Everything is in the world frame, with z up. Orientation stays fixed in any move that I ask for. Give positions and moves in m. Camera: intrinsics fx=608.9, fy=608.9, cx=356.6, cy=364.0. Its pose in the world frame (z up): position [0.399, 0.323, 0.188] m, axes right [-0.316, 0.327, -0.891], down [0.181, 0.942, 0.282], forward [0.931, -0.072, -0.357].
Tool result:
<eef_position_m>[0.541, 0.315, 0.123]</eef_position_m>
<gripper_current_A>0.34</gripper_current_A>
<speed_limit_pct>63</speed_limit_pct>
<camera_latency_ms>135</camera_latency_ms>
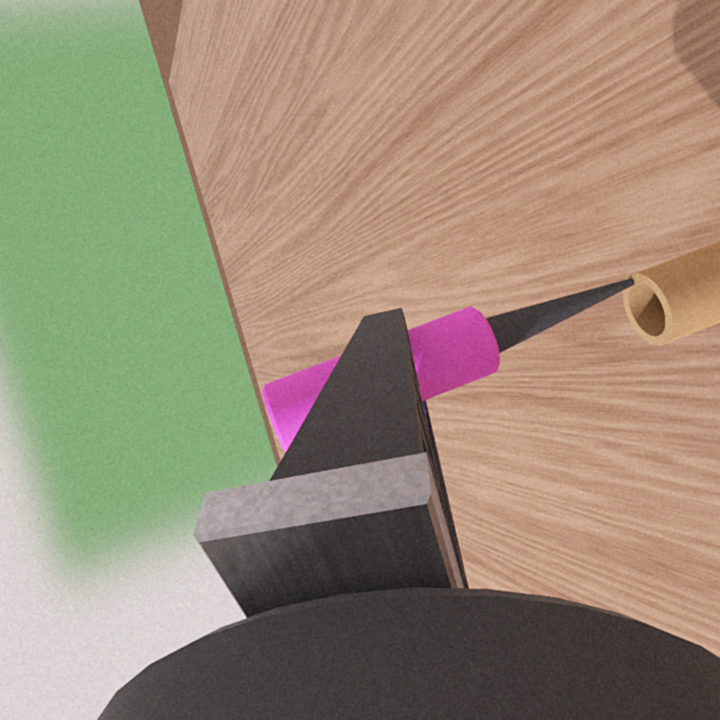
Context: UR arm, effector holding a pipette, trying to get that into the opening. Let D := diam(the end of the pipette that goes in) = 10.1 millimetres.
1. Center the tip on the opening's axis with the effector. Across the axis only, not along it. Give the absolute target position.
[0.540, 0.323, 0.123]
